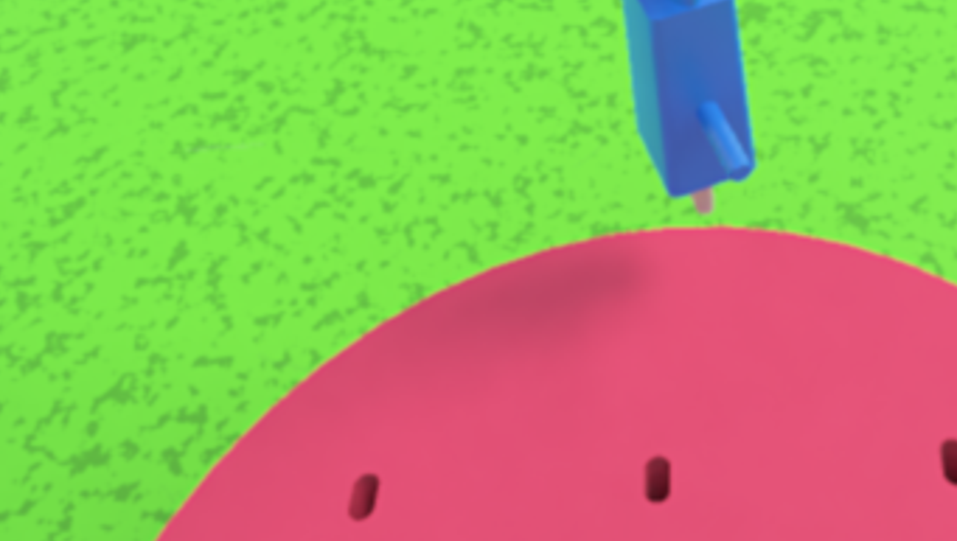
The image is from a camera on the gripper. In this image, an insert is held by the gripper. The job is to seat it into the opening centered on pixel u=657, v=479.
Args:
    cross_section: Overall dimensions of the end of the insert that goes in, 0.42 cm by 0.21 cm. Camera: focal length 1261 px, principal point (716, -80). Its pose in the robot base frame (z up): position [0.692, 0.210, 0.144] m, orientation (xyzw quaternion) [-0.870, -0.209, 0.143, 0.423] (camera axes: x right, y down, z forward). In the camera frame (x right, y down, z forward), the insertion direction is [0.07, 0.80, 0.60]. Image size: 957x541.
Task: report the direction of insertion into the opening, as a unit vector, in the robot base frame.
[0.00, 0.00, -1.00]
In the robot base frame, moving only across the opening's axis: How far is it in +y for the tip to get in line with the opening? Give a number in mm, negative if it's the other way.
-25.1
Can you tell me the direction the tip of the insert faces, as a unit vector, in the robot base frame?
[0.00, 0.00, -1.00]
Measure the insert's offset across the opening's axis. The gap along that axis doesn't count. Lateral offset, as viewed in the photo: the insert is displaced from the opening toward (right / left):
Right
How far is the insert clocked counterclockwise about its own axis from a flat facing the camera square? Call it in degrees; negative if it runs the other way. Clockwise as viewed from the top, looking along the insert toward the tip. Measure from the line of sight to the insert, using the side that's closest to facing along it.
16
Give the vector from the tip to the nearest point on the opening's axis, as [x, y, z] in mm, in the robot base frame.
[8.5, -25.1, 0.0]
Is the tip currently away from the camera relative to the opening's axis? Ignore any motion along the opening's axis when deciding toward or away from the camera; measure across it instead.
Yes
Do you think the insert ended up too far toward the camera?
No
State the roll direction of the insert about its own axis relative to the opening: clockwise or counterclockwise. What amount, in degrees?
Counterclockwise, 20°
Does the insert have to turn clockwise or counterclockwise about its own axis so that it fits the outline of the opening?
Clockwise
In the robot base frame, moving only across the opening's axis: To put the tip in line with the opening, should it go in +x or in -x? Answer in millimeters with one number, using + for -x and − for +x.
-8.5
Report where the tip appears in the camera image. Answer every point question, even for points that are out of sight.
(701, 200)
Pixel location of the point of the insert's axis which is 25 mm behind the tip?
(681, 29)
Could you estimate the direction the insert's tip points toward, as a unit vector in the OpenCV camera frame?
[0.07, 0.80, 0.60]
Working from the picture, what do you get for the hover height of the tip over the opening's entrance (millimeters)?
9.4 mm
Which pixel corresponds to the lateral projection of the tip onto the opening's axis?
(647, 425)
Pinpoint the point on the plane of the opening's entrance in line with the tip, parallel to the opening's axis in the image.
(708, 256)
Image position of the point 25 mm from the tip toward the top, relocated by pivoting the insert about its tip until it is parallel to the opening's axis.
(681, 29)
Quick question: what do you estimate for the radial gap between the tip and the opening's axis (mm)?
26.5 mm
